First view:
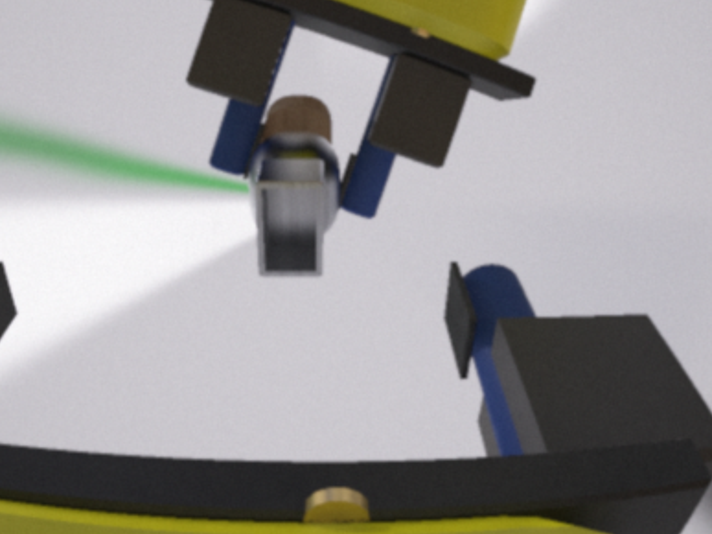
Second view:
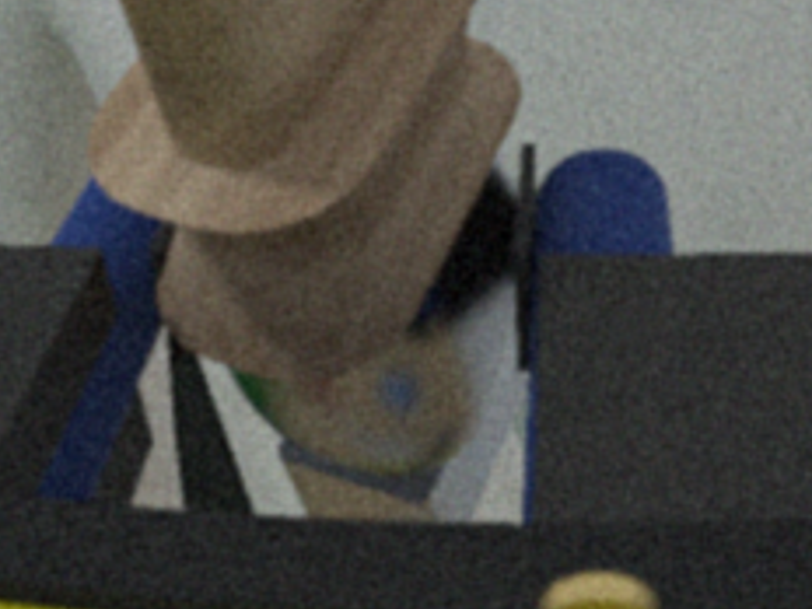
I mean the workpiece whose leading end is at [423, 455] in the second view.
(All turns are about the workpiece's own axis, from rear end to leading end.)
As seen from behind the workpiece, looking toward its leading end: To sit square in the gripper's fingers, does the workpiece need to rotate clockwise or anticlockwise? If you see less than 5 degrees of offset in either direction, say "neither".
Anticlockwise
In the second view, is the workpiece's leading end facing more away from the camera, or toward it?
Away
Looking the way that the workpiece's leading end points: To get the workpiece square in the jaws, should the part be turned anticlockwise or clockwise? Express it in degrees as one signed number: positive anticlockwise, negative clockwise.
19
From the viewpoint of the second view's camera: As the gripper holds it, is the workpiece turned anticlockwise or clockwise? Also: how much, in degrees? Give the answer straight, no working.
19 degrees clockwise
